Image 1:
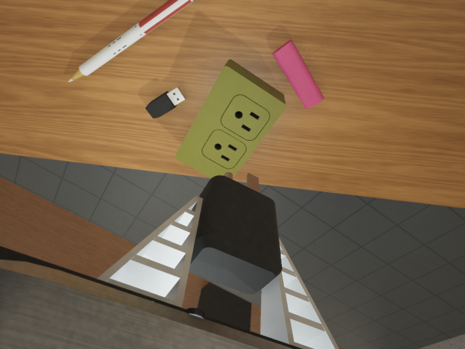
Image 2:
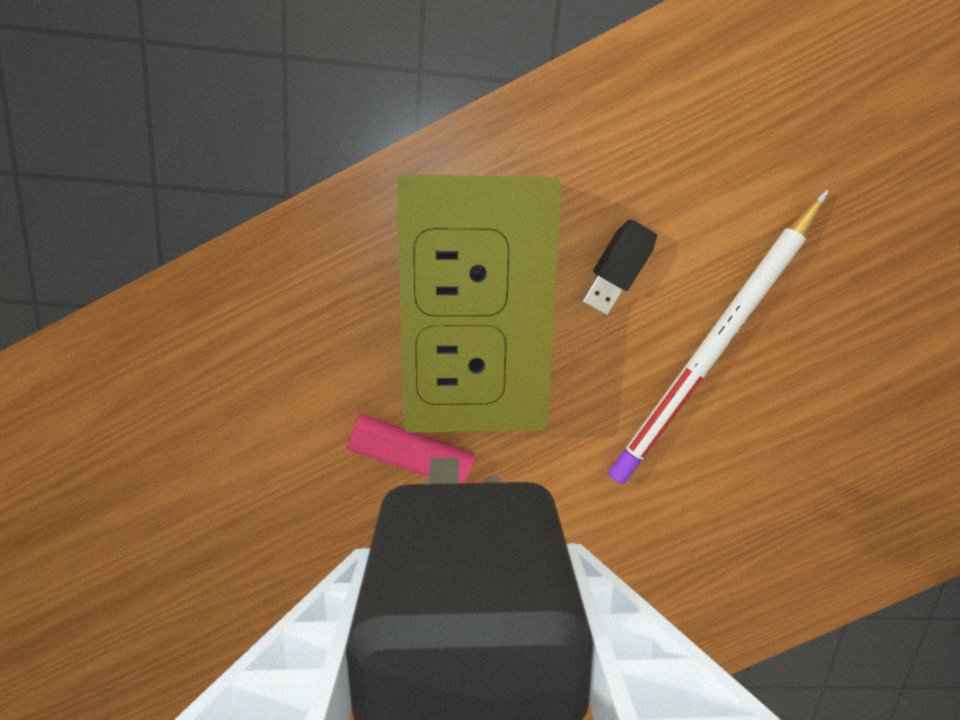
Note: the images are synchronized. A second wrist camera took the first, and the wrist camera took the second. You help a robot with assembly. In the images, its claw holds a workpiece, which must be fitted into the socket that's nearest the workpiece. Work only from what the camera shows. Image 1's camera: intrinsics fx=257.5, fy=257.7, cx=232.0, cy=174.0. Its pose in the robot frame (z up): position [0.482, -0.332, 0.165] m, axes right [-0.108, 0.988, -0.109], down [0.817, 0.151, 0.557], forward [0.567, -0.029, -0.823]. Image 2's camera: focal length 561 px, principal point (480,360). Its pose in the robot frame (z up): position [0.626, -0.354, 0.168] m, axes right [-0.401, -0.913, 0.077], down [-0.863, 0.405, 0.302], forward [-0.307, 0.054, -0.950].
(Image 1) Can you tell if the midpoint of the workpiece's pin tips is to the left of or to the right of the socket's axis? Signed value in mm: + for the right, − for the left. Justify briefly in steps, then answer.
Tip at (238,179), socket at (244,118)
Gap along the axis ≈ 84.9 mm
Pushed straight in, it lands at (247,119)
Its miss has a component of 3.0 px to the right
Scale that way ≈ 1.24 px/mm
Offset = 3.0 / 1.24 = 2.4 mm
So: 2.4
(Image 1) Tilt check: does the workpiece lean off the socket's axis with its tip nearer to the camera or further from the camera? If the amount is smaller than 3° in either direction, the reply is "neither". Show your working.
If it were straight, the workpiece would be seen about 36° from end-on
It's seen about 36° from end-on
Its back end leans 36 - 36 = 0°
So: neither
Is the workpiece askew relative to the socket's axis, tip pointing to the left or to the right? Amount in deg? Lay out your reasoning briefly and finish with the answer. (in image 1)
Tip at (238,179)
50 mm back along its center line: (232,258)
If it were straight, that would be at (226,256)
The difference has a component of 6.4 px to the right
At about 2.67 px/mm, that's 6.4 / 2.67 = 2.4 mm
Its back end leans asin(2.4 / 50) = 3° that way, so its tip points to the left
So: left, 3°
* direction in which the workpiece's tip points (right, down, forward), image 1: [0.06, -0.58, 0.82]
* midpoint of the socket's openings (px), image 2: (461,365)
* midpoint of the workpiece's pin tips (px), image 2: (467,484)
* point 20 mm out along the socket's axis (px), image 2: (463,384)
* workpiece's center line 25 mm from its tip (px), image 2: (468,552)
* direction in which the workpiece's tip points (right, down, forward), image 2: [-0.03, -0.31, 0.95]
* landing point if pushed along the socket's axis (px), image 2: (454,368)
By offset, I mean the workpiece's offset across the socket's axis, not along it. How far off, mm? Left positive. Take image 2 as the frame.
2.4 mm
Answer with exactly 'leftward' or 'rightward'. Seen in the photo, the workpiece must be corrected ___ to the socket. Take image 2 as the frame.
rightward
